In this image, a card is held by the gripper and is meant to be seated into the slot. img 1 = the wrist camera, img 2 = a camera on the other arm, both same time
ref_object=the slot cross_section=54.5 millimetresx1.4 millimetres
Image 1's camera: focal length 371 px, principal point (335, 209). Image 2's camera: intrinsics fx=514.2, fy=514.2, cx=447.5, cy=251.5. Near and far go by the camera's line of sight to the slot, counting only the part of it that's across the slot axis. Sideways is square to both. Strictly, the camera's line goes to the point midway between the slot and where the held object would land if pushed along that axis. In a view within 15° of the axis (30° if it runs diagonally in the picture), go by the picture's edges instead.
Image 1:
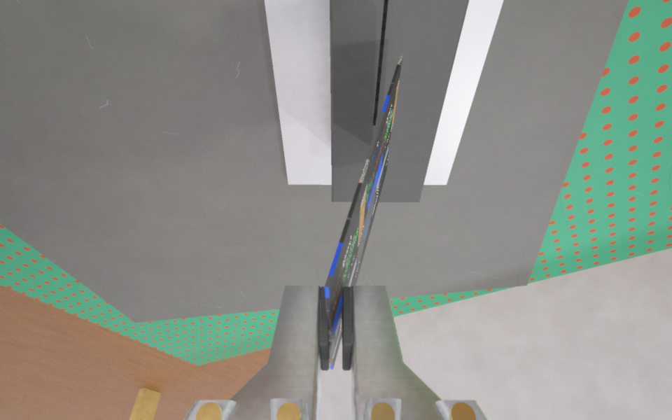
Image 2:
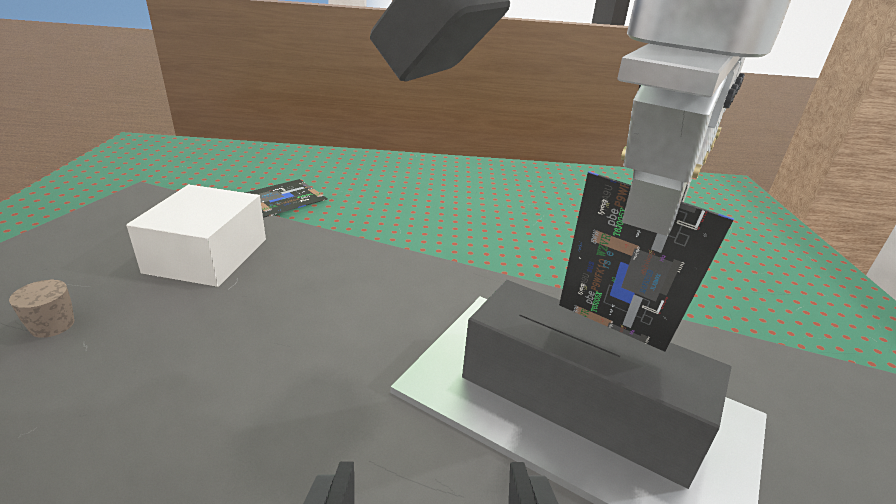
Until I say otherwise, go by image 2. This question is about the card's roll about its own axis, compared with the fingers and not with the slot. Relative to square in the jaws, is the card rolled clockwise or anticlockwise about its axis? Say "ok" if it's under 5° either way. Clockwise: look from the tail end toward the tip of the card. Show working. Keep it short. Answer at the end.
Across its tip, its midline runs from (561, 306) to (662, 350)
Square in the fingers, that would run from (561, 305) to (662, 350)
So it's rolled about 1° anticlockwise
Answer: ok
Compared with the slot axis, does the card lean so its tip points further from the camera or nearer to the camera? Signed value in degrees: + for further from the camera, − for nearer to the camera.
16
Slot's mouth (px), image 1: (380, 63)
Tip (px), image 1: (392, 121)
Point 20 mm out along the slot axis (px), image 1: (385, 92)
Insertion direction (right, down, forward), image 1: [0.00, -0.74, 0.67]
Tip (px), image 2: (610, 327)
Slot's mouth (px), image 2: (567, 334)
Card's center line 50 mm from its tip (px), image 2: (634, 259)
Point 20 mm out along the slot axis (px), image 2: (575, 303)
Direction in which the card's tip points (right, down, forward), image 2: [0.03, 0.68, 0.73]
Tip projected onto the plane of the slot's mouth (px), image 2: (605, 343)
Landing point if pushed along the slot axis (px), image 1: (389, 106)
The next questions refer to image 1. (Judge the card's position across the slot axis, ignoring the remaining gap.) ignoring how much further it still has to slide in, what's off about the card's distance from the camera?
it's too far
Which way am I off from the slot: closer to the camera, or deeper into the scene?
Deeper into the scene.
